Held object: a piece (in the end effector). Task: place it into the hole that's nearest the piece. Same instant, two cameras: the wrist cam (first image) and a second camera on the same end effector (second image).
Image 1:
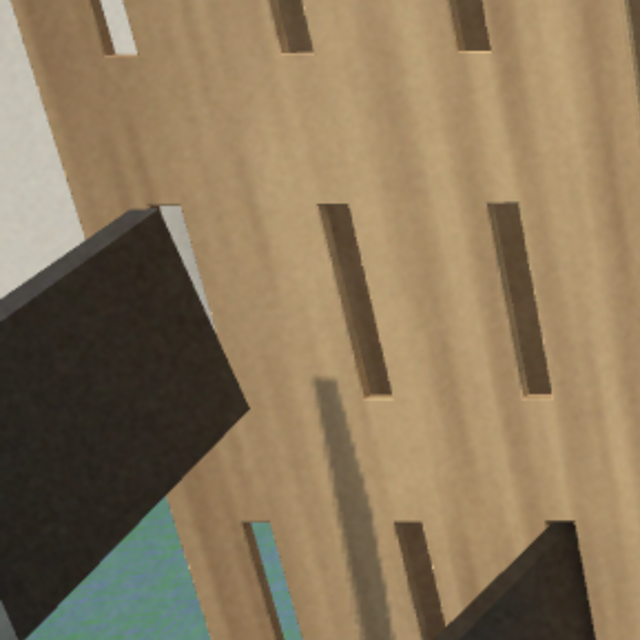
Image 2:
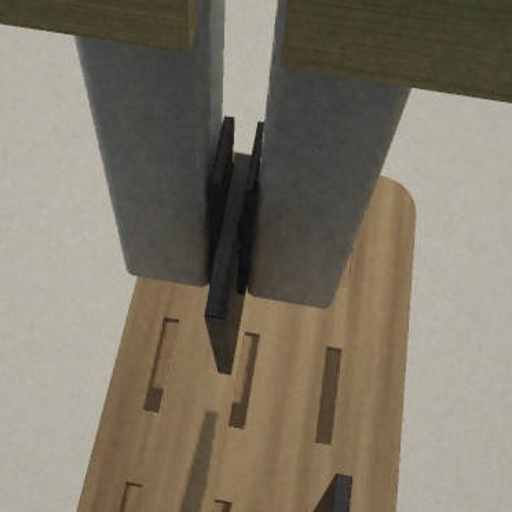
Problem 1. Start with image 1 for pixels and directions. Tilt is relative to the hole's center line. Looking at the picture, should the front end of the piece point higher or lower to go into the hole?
lower
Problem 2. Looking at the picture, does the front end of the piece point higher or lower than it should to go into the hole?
higher
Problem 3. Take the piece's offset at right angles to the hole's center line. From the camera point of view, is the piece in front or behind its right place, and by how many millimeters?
Behind, 2 mm
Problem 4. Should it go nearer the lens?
Yes
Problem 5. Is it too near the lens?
No
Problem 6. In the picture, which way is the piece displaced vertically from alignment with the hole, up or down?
Up
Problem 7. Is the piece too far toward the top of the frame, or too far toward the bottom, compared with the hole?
Too far toward the top
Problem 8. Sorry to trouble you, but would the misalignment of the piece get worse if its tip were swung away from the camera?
No
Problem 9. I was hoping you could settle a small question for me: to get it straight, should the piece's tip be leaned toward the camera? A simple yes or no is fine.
No
